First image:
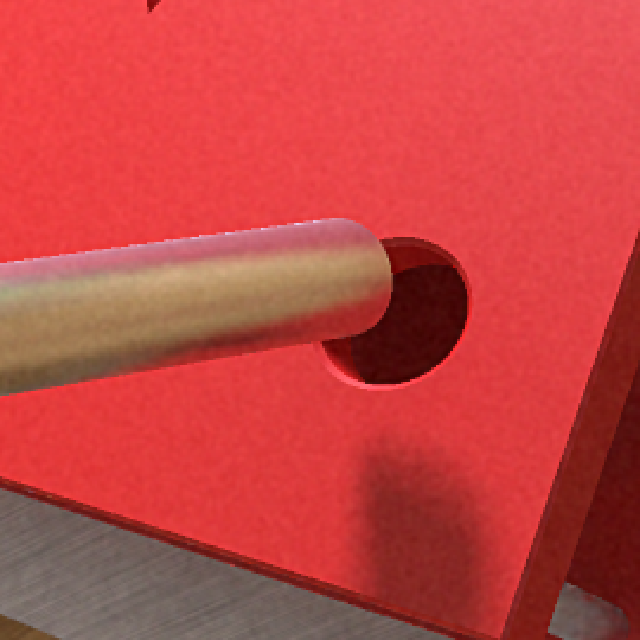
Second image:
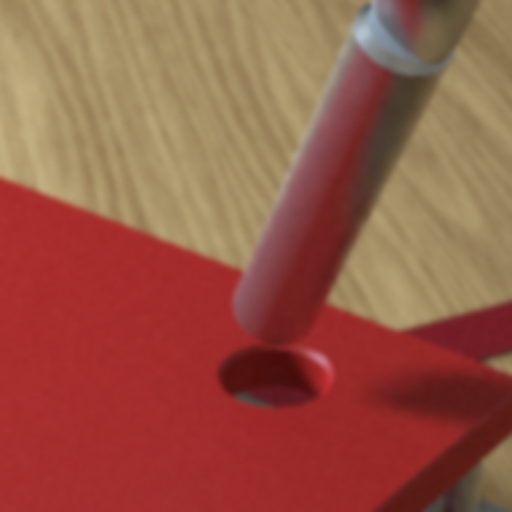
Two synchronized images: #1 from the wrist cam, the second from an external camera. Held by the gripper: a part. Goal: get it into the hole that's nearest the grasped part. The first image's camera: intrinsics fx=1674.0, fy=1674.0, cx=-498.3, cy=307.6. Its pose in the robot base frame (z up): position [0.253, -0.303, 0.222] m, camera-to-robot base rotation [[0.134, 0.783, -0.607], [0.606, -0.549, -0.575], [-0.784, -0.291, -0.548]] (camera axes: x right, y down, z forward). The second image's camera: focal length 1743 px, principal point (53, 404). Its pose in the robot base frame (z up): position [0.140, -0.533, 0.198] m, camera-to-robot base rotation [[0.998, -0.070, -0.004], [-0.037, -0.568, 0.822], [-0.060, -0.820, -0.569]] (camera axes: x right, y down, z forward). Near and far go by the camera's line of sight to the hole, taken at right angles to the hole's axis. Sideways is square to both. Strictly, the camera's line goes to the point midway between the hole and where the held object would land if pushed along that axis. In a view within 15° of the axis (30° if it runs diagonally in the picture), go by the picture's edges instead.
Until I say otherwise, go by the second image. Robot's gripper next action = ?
Swing the part's back end 15° left and 22° away from the camera, pivoting on its leading end. Then push it straight in.

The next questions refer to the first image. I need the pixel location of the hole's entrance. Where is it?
(387, 313)

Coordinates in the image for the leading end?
(348, 275)

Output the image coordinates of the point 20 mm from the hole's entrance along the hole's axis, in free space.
(275, 247)

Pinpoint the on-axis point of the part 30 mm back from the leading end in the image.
(93, 315)

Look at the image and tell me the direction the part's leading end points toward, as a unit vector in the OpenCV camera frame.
[0.92, -0.12, 0.38]

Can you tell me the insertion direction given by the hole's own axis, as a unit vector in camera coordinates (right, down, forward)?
[0.78, 0.29, 0.55]

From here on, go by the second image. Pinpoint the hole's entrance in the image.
(275, 374)

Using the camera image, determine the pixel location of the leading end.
(271, 314)

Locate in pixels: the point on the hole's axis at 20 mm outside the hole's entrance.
(277, 241)

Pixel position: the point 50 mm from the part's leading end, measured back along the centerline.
(399, 46)

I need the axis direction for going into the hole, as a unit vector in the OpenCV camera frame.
[0.06, 0.82, 0.57]

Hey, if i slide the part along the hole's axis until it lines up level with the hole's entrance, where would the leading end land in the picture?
(270, 370)

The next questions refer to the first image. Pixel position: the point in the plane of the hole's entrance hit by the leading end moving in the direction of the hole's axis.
(395, 303)

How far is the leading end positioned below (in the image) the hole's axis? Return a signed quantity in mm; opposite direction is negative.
-1.1
